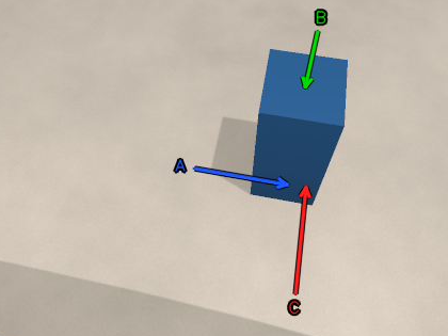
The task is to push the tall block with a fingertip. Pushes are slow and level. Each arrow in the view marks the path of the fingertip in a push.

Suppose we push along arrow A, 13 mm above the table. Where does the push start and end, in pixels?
From [195, 168] to [286, 184]

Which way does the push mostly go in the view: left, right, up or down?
right

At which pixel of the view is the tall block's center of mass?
[293, 135]

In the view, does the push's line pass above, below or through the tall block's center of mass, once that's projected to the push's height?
Below it

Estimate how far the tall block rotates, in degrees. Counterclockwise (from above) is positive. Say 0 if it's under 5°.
50
